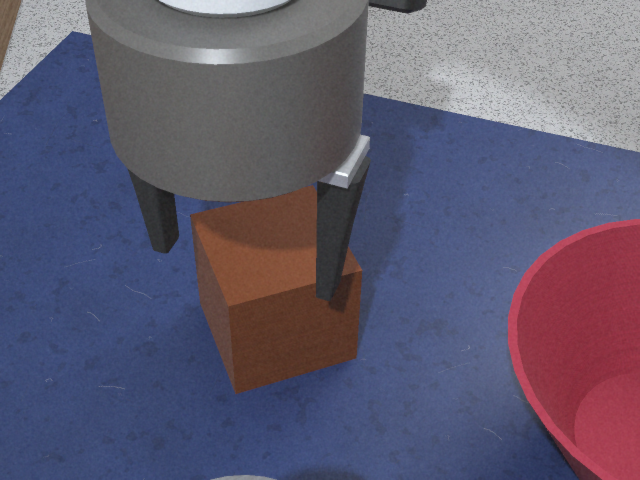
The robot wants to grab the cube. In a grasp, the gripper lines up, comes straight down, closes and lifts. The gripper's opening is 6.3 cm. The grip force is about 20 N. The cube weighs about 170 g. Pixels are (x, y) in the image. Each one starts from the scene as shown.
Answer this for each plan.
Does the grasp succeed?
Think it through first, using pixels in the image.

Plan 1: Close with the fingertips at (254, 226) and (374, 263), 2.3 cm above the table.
Way in: clear.
The fingers overlap it by 3.5 cm from their tips.
They meet a corner or a slope.
That's too steep for friction to hold.
Answer: No.

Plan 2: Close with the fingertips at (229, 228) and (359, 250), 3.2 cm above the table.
Way in: clear.
The fingers overlap it by 2.6 cm from their tips.
They meet a corner or a slope.
That's too steep for friction to hold.
Answer: No.
